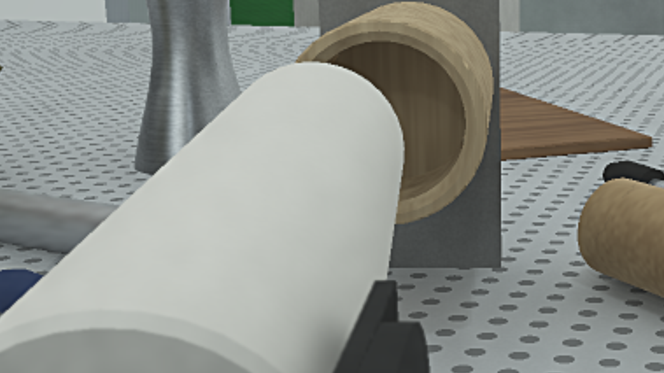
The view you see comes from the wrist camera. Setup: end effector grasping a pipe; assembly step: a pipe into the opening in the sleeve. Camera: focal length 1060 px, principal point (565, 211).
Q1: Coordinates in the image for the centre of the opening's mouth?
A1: (382, 124)

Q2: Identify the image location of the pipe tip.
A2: (315, 149)

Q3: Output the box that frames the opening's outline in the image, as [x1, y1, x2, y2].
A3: [299, 42, 464, 204]

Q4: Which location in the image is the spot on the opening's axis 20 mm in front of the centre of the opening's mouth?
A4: (366, 147)

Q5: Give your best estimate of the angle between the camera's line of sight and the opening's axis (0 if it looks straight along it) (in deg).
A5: 11.9°

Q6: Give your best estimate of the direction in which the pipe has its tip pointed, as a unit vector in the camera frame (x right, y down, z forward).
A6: [-0.11, -0.27, 0.96]

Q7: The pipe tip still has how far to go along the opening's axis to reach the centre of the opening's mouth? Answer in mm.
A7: Can't tell exactly when looking along the axis: probably 12 to 32 mm. A look from the side would settle it.

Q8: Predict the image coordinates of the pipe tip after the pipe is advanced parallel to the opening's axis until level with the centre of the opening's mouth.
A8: (340, 124)

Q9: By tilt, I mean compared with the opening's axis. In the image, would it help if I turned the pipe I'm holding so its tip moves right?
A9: Yes

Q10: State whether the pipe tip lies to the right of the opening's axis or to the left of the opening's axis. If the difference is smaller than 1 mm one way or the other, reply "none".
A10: left

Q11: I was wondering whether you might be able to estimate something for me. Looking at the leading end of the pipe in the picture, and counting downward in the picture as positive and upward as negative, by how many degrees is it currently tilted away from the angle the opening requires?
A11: -1.6°

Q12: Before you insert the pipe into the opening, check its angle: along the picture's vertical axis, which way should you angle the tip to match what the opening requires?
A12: Down
